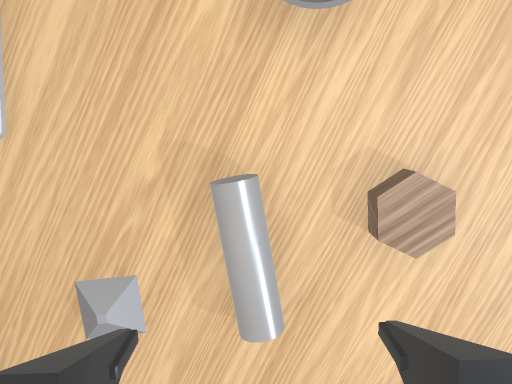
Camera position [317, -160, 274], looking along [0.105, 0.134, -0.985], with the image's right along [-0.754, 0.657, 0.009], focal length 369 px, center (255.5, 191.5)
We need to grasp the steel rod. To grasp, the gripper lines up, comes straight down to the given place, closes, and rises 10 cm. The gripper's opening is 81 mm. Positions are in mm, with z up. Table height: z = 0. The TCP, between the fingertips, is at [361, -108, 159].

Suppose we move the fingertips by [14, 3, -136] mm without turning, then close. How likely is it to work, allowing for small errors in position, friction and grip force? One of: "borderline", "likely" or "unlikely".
borderline

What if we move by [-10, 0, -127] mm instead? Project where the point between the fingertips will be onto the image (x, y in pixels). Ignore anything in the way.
[266, 220]

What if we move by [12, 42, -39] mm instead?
[297, 365]
